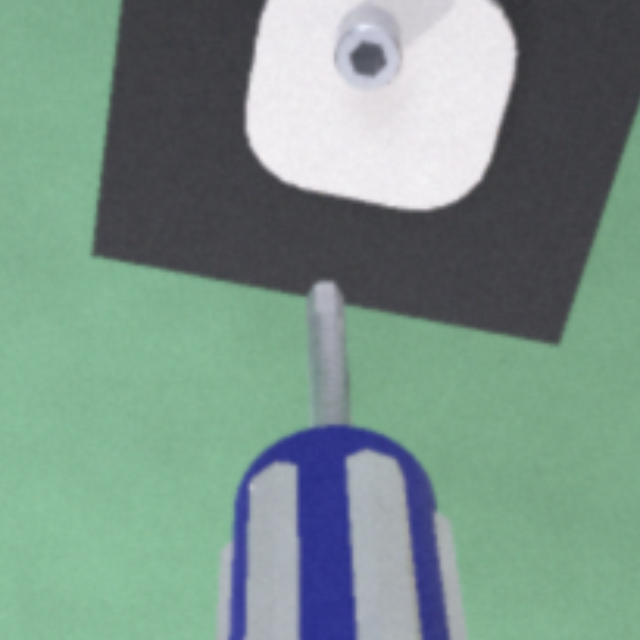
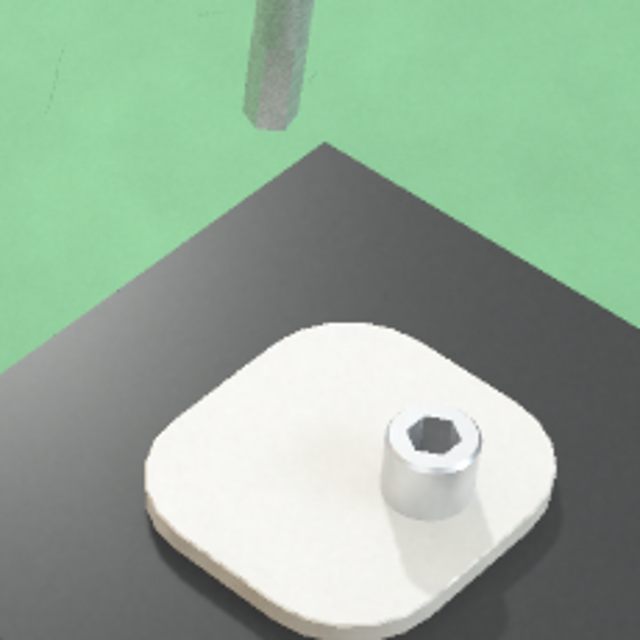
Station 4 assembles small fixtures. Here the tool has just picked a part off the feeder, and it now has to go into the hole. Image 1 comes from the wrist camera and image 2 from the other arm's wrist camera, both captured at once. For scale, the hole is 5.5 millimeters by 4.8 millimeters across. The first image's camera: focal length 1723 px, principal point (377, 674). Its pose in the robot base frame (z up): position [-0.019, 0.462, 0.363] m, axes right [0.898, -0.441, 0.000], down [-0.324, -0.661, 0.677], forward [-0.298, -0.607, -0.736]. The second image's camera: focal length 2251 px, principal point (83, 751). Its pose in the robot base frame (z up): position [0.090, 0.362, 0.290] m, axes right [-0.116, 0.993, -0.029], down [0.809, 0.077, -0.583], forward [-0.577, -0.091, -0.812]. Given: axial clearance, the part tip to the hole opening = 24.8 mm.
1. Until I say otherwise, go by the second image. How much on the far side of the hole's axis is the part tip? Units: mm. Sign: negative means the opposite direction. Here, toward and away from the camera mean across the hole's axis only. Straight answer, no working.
15.0

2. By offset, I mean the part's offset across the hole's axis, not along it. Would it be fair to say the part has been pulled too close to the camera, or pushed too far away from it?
pushed

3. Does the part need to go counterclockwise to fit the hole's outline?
No

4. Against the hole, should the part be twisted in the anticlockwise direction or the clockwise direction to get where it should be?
clockwise

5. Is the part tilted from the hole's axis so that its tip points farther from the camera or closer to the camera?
farther

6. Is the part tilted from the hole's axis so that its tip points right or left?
left

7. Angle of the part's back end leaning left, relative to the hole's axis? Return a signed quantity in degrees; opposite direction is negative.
-4

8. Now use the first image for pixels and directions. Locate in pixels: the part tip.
(324, 297)

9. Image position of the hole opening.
(368, 59)

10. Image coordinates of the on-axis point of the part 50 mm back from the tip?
(334, 485)

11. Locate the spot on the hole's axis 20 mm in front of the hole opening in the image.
(367, 123)

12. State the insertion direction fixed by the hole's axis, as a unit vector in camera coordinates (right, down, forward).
[0.00, -0.68, 0.74]

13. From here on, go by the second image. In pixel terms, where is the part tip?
(269, 115)

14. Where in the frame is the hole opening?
(433, 435)

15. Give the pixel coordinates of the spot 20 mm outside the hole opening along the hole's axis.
(455, 279)

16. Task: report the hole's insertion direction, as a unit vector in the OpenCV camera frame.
[0.03, 0.58, 0.81]

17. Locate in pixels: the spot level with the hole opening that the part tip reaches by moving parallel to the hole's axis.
(260, 313)

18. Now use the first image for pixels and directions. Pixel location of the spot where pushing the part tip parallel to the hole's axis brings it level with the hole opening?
(328, 210)
